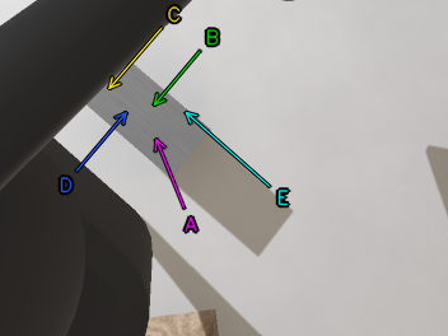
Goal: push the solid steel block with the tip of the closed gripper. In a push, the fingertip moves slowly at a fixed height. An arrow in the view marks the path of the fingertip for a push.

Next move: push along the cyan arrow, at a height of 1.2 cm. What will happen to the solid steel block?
It slides, and turns counterclockwise by about 15° (seen from above).
